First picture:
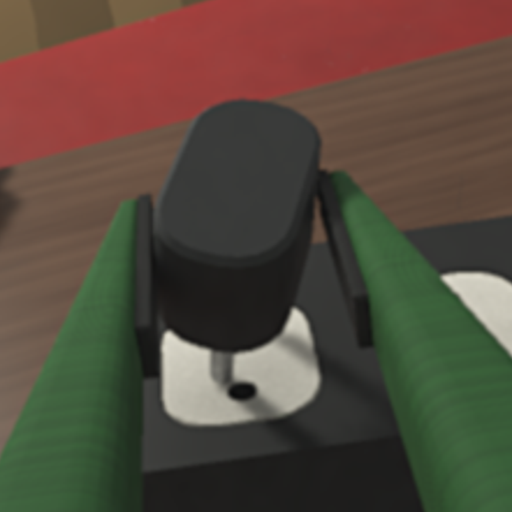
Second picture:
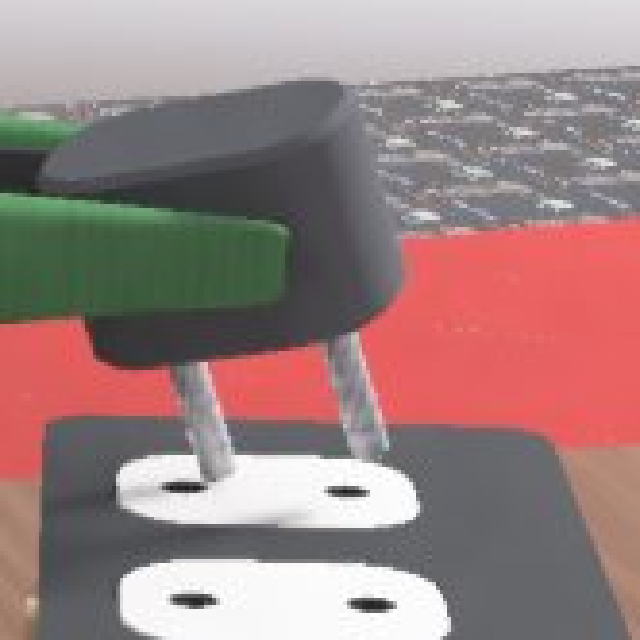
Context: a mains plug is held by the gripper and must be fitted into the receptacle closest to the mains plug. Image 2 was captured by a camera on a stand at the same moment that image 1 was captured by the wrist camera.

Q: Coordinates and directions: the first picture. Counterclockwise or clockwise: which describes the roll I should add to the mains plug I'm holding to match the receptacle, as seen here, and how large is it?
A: Counterclockwise, 20°.

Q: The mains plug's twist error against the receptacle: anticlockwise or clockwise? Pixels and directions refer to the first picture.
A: The twist error is clockwise.

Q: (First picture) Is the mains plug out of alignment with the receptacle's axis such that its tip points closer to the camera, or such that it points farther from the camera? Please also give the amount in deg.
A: farther, 19 degrees

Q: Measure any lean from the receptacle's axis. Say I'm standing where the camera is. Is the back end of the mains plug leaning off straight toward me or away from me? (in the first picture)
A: Toward

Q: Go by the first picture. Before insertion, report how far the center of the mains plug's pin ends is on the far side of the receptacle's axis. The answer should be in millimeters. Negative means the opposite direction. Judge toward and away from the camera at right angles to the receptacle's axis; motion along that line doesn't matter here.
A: 3

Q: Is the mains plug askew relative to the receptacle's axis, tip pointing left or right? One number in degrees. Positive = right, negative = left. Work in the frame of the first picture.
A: -6

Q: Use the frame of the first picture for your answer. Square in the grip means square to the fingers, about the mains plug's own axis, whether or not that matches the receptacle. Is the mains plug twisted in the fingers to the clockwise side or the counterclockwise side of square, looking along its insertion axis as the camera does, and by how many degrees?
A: the clockwise side, 21 degrees
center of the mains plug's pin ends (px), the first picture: (235,333)
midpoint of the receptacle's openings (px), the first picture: (238,358)
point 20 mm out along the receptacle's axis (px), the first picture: (224,265)
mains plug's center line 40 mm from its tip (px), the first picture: (240,181)
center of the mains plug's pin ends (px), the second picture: (295,464)
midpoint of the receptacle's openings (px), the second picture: (265,489)
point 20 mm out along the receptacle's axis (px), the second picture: (273,322)
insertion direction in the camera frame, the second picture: [-0.04, 0.93, 0.36]
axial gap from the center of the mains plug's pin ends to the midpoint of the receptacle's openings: 3 mm
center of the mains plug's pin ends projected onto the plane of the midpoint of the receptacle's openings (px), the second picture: (294,490)
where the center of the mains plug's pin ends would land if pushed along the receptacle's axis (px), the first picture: (237,347)

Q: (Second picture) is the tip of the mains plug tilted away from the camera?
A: yes

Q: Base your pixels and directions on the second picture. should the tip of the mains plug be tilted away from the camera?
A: no
